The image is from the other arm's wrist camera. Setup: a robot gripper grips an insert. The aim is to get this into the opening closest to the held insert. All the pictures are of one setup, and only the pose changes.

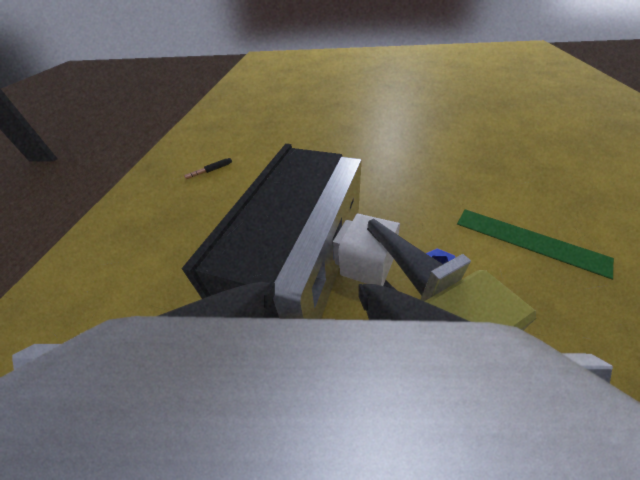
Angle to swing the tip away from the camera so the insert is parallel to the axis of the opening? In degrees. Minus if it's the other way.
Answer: -7
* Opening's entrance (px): (337, 238)
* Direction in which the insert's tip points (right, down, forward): [-0.89, -0.25, 0.37]

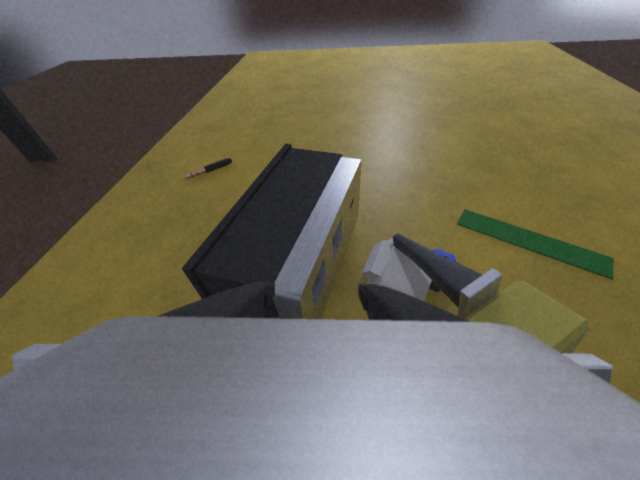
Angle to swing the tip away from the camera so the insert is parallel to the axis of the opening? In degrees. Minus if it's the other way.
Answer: 16
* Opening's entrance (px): (337, 238)
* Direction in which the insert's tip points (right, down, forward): [-0.90, -0.43, -0.01]

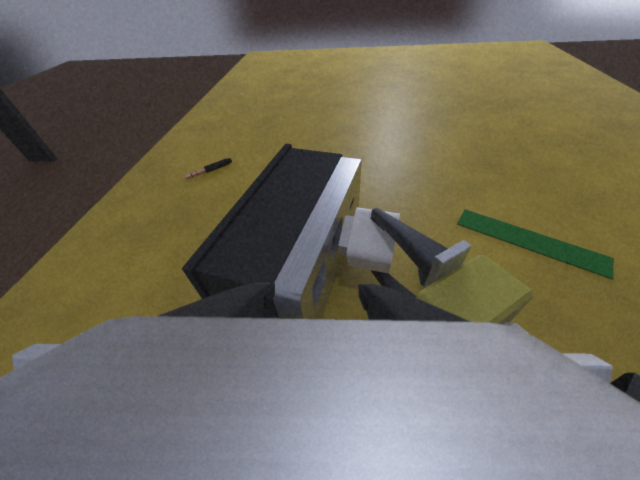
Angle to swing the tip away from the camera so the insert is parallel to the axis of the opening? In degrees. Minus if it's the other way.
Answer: 1
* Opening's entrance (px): (337, 238)
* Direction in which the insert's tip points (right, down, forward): [-0.96, -0.17, 0.24]

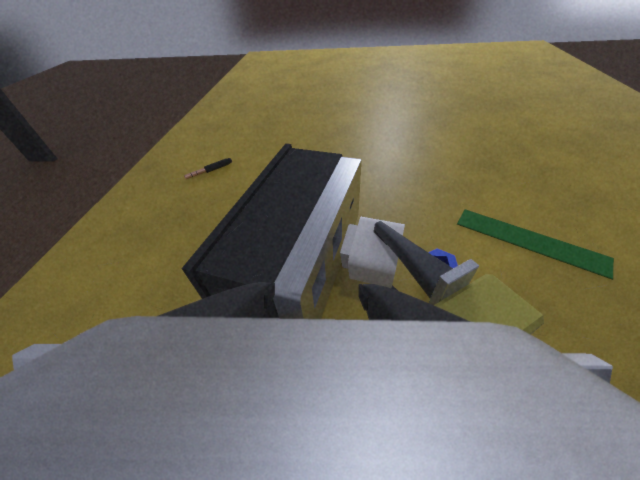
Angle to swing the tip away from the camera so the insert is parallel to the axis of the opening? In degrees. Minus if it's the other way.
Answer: 0
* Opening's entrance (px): (337, 238)
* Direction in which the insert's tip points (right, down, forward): [-0.95, -0.20, 0.26]
